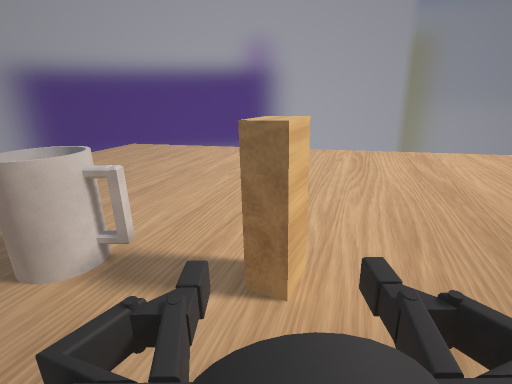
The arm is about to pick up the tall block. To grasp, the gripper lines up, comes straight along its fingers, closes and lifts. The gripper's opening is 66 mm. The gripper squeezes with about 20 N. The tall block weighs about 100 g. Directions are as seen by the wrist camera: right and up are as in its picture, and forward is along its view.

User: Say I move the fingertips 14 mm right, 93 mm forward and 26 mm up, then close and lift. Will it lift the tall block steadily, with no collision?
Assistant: No.

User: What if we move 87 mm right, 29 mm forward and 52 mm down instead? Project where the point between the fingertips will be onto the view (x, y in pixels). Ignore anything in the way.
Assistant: (440, 356)

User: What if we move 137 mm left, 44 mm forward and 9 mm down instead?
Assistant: (45, 268)

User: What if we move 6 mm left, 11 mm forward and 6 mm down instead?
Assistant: (269, 280)

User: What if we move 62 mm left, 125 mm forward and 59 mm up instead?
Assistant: (198, 166)

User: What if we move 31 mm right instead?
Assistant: (354, 275)

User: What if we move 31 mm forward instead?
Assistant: (278, 258)

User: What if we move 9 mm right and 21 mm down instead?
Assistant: (305, 322)

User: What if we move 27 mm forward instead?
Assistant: (279, 260)
